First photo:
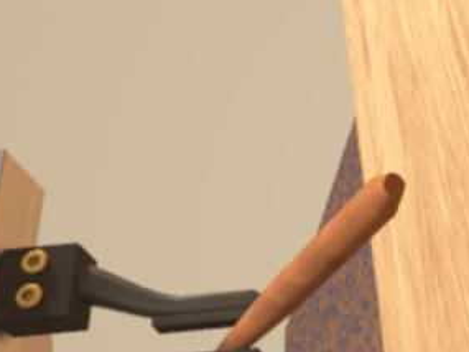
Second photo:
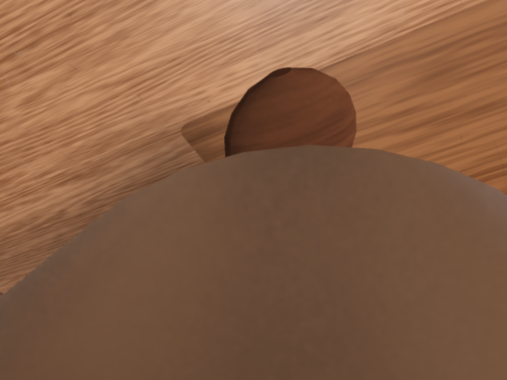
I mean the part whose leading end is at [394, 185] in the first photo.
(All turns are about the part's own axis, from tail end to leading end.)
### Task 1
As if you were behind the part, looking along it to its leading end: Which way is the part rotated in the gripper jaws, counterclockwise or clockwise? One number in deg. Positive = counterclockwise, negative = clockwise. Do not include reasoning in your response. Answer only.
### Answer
+19.8
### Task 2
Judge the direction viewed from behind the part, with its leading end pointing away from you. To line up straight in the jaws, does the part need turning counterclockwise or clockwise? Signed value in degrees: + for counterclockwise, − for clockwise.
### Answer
-19.8
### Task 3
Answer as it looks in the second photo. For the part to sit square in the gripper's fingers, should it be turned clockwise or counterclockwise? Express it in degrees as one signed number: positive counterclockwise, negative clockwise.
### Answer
-19.8
